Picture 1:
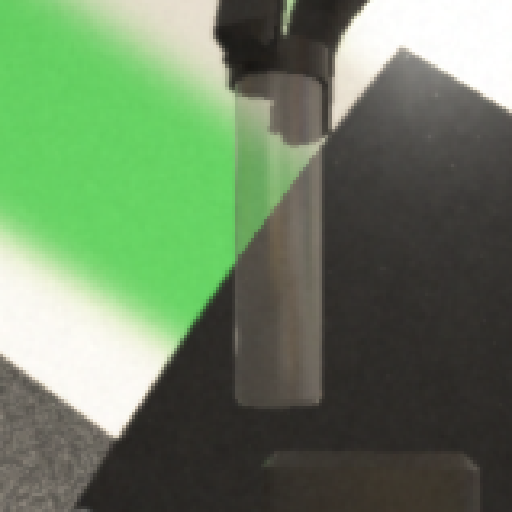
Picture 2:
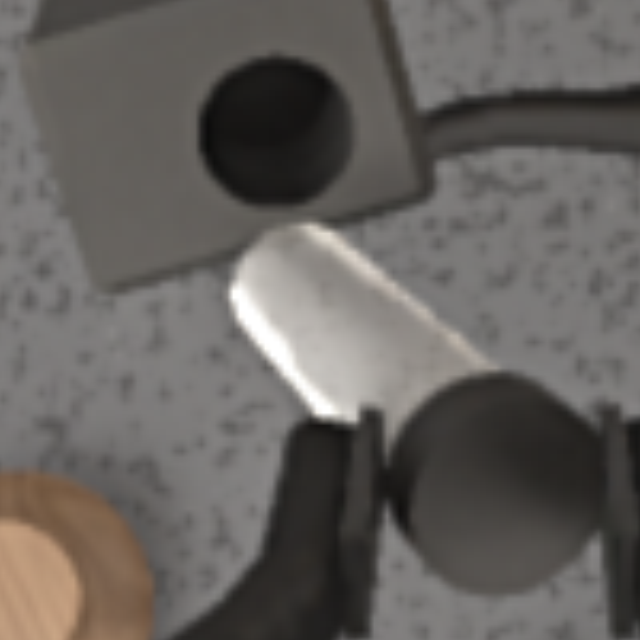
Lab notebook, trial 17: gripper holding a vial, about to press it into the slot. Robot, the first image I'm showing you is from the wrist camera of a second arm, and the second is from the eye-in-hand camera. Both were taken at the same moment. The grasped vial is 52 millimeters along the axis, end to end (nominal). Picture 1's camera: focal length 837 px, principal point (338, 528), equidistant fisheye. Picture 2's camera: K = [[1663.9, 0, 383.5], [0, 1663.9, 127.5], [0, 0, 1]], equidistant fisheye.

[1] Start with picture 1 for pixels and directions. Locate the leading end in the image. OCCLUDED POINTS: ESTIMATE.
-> (279, 403)
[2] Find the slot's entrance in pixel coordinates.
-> (363, 458)
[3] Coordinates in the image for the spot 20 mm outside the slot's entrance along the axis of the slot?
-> (365, 315)
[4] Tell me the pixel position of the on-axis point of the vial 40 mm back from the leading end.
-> (277, 126)
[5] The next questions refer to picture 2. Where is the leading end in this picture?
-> (293, 282)
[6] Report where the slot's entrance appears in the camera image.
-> (276, 133)
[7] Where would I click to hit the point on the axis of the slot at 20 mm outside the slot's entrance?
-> (293, 194)
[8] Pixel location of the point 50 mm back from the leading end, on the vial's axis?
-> (503, 490)
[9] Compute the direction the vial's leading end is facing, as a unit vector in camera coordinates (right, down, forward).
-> [-0.33, -0.19, 0.92]
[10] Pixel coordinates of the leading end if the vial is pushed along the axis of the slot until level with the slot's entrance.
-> (287, 255)
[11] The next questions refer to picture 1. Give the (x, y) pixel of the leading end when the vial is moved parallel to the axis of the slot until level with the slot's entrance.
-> (277, 458)
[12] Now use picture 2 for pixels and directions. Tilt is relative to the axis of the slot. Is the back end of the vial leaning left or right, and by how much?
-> Right, 11.9°
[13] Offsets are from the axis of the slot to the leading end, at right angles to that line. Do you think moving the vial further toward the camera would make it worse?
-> No
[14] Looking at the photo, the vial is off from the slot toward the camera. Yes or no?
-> No
